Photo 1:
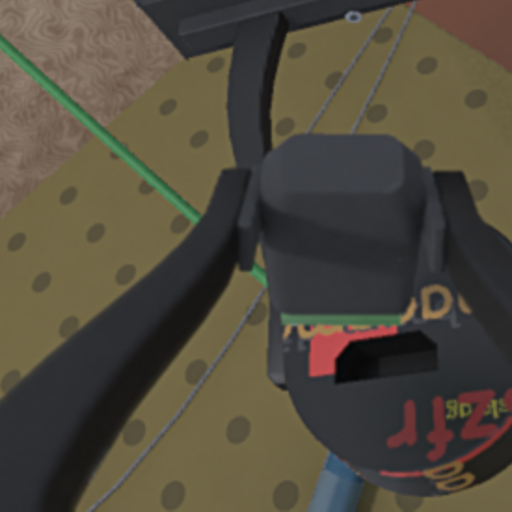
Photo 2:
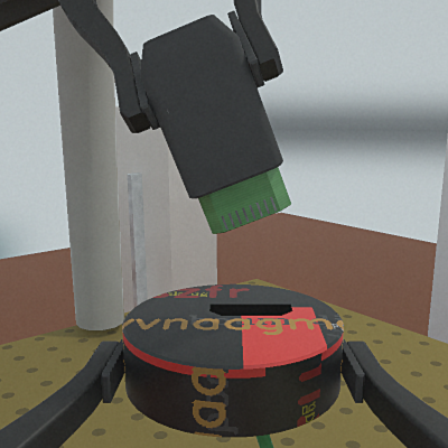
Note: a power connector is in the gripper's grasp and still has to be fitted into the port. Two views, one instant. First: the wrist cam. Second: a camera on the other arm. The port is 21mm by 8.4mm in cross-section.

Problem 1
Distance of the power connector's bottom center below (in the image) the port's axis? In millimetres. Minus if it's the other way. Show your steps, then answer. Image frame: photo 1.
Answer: Bottom at (341, 304), port at (385, 356)
Gap along the axis ≈ 23.4 mm
Pushed straight in, it lands at (385, 355)
Its miss has a component of 0.6 px up in the image
Scale that way ≈ 5.04 px/mm
Offset = 0.6 / 5.04 = 0.1 mm
Answer: -0.1
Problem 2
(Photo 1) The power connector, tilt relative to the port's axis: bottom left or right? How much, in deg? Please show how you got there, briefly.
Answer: Bottom at (341, 304)
30 mm back along its center line: (342, 219)
If it were straight, that would be at (270, 222)
The difference has a component of 67.3 px right
At about 6.19 px/mm, that's 67.3 / 6.19 = 10.9 mm
Its rear end leans asin(10.9 / 30) = 21° that way, so its bottom points left
Answer: left, 21°
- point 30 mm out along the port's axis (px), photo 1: (327, 289)
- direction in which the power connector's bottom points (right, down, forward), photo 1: [0.00, 0.65, 0.76]
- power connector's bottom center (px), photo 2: (251, 219)
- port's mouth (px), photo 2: (251, 309)
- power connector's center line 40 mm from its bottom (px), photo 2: (188, 55)
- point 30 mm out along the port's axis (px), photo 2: (252, 192)
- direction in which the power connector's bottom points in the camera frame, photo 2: [0.36, 0.90, 0.24]
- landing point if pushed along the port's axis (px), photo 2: (251, 310)
